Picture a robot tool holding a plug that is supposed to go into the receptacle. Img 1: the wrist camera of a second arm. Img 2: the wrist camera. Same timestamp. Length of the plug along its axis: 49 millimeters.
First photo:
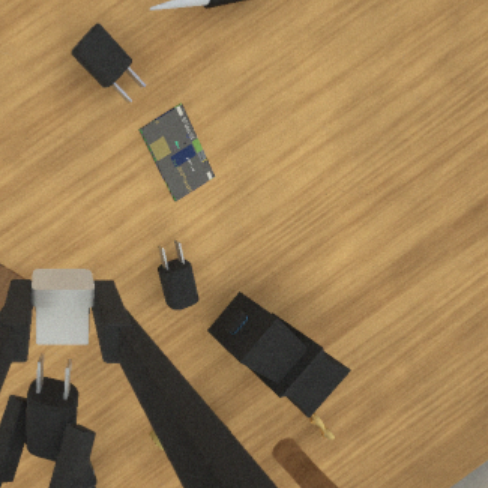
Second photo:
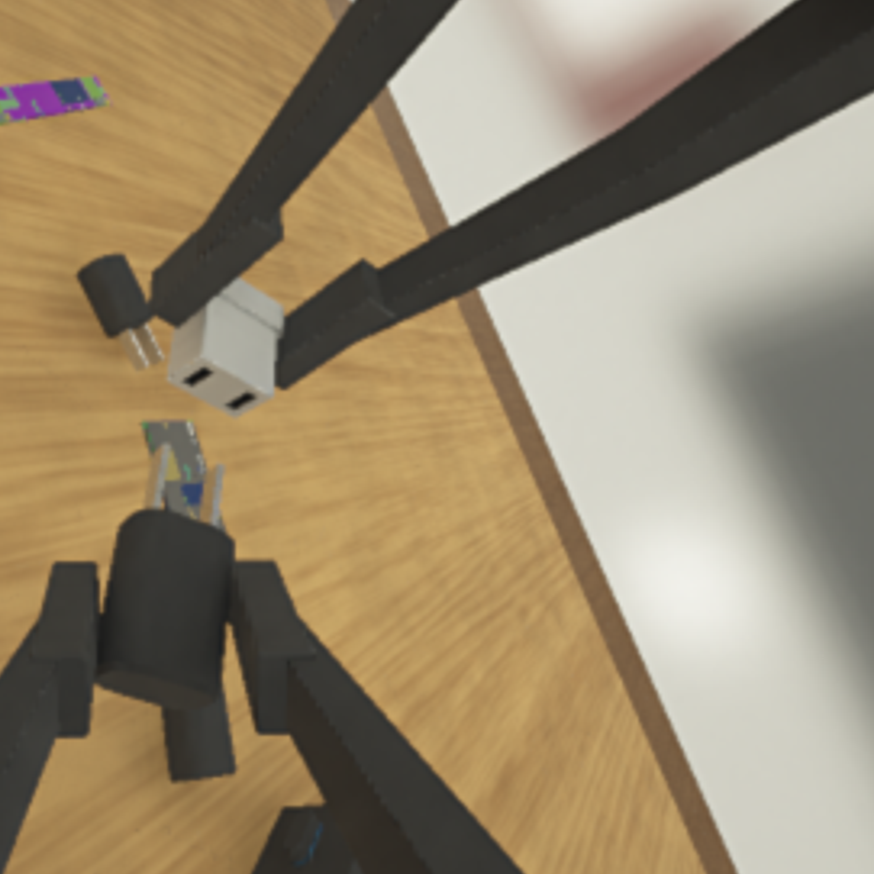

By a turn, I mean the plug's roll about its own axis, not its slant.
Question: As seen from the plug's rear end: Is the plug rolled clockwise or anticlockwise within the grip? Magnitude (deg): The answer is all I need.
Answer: 23° clockwise
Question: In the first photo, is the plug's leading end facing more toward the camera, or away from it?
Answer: toward
